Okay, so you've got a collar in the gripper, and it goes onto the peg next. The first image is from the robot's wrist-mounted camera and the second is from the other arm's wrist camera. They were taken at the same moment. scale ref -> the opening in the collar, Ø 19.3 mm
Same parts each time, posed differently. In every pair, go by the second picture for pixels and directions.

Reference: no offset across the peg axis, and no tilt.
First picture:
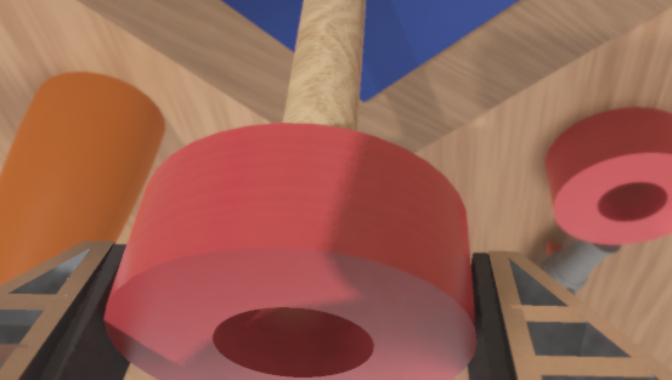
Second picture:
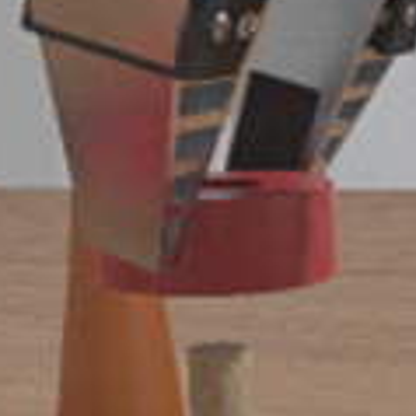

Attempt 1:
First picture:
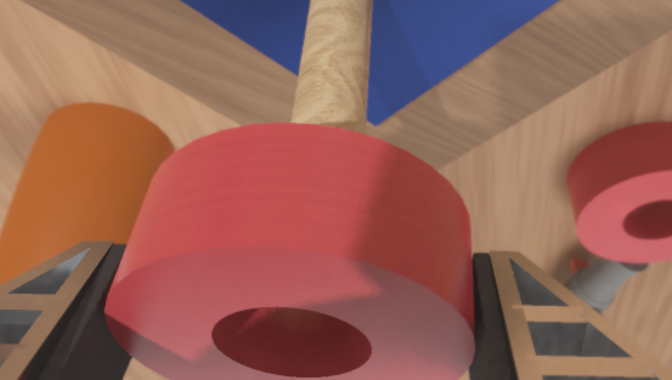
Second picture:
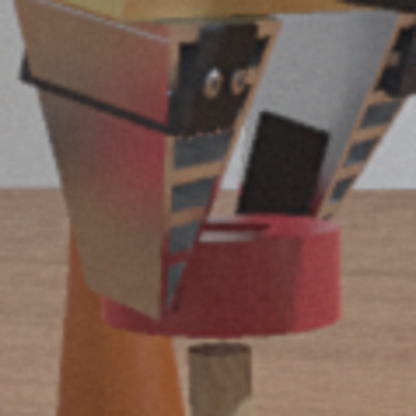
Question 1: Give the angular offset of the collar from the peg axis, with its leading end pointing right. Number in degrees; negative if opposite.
-1
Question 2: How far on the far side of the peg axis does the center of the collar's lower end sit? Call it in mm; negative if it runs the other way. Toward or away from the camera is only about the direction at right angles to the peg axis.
0.6
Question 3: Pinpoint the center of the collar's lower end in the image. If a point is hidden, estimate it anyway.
(220, 316)
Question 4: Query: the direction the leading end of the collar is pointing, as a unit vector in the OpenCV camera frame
[0.03, 1.00, 0.07]

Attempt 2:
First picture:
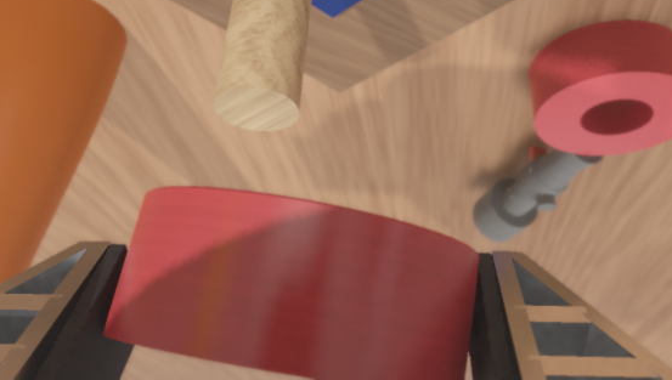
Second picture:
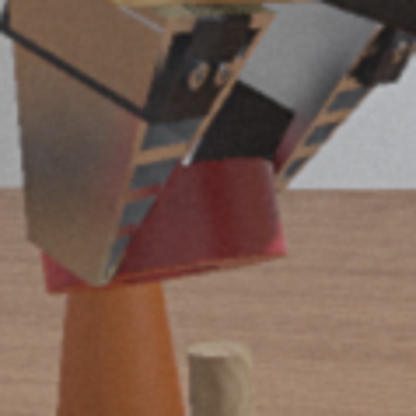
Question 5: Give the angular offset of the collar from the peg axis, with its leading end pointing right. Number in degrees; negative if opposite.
7
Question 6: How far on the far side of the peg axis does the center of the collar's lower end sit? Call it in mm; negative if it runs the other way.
-5.3
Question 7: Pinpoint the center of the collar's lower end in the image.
(166, 275)
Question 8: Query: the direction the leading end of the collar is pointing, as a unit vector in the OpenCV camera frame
[0.16, 0.98, -0.14]
